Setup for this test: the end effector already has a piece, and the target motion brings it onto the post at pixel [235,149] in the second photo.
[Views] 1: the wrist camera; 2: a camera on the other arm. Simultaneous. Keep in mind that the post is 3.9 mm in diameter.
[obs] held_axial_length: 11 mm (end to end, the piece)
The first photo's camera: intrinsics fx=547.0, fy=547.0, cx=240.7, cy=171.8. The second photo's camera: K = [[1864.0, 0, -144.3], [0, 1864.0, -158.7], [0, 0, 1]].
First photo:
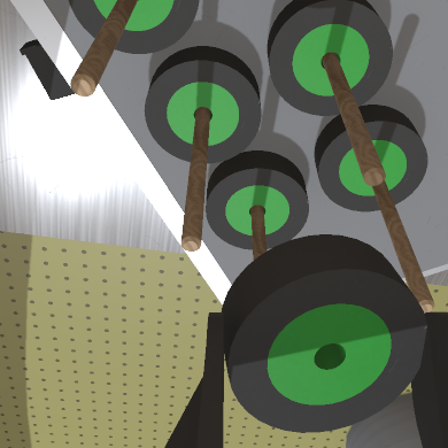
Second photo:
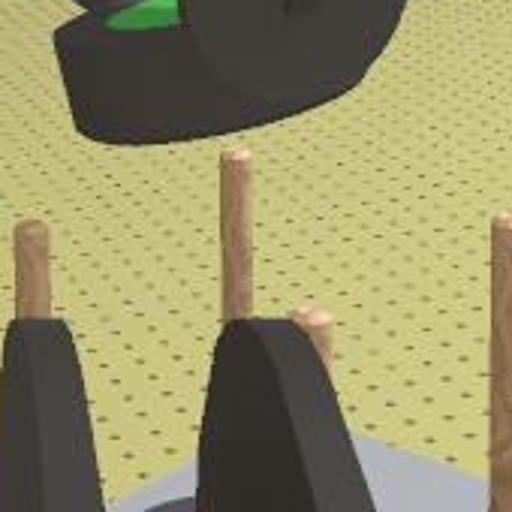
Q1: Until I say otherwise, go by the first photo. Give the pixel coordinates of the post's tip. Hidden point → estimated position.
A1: (426, 308)
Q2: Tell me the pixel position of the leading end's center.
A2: (311, 312)
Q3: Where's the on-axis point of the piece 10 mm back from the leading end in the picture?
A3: (329, 354)
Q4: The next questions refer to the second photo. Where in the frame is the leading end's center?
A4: (221, 100)
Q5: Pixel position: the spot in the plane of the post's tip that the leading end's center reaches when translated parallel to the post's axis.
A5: (223, 236)
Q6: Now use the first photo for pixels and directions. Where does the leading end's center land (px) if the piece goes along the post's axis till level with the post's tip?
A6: (301, 252)
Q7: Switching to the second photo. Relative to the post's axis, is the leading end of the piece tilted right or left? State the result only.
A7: right
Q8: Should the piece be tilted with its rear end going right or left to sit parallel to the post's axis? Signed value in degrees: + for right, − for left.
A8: 13
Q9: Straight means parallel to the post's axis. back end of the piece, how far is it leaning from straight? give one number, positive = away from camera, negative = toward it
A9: +2°
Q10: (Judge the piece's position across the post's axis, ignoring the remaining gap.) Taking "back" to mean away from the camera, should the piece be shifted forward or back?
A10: back
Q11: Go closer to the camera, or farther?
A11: Farther.
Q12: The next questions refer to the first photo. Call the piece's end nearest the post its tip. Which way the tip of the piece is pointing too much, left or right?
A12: It points too much to the left.
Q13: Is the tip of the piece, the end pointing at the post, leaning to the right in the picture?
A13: No
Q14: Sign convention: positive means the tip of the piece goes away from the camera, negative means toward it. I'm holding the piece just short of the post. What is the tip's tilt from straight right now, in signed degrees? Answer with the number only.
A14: 7
